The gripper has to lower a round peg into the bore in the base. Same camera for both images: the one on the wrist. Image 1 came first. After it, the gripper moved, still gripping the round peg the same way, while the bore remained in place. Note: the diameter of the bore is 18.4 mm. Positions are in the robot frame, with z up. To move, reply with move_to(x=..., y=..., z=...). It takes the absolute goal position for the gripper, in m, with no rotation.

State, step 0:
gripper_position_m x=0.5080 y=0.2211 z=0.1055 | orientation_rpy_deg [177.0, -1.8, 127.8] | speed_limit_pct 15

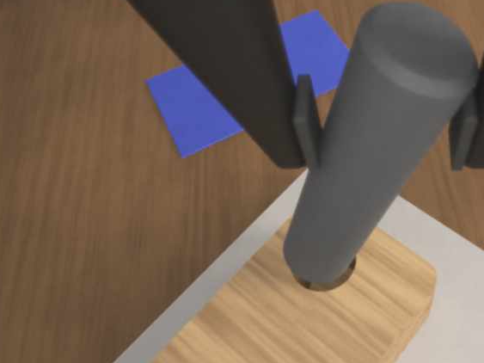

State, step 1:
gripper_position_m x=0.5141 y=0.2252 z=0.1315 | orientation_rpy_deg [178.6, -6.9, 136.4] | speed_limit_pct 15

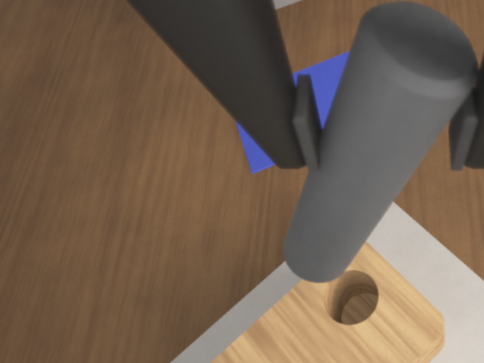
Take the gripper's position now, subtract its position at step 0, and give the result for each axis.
x=0.0061 y=0.0041 z=0.0260

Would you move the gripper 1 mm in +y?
move_to(x=0.5141, y=0.2262, z=0.1315)
